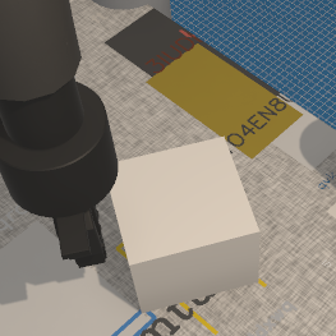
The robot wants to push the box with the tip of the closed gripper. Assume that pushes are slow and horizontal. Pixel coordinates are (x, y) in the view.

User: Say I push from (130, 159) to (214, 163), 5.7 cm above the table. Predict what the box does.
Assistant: It slides, and turns clockwise by about 15° (seen from above).
